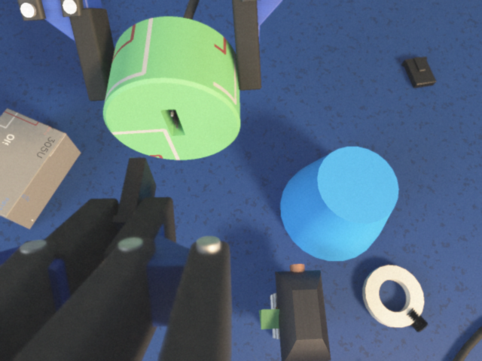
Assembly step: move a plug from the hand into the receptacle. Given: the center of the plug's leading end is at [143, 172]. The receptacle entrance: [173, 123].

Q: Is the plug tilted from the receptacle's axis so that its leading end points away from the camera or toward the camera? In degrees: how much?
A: Away, 5 degrees
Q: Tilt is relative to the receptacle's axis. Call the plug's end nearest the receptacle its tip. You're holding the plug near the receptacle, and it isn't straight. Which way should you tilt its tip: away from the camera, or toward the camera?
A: toward
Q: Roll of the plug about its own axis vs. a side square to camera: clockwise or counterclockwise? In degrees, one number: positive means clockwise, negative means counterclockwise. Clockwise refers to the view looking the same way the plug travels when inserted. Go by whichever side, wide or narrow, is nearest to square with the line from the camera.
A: -19
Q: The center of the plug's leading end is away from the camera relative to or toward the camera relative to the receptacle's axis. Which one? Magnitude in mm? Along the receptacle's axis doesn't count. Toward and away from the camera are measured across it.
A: Toward, 7.8 mm
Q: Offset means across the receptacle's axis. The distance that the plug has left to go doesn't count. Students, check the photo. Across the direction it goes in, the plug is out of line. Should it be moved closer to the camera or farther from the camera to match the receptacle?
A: Farther
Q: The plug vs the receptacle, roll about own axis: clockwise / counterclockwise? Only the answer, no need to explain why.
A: Clockwise
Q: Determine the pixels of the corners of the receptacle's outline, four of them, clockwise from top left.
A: [160, 110], [175, 109], [185, 135], [171, 136]
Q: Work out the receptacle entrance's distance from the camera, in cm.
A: 13.7 cm
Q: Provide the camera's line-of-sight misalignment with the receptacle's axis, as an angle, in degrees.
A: 54 degrees
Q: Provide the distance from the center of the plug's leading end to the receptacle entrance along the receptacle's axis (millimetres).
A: 25.1 mm
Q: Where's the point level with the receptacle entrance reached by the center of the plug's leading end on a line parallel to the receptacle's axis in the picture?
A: [151, 106]
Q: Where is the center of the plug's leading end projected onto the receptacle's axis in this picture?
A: [168, 185]
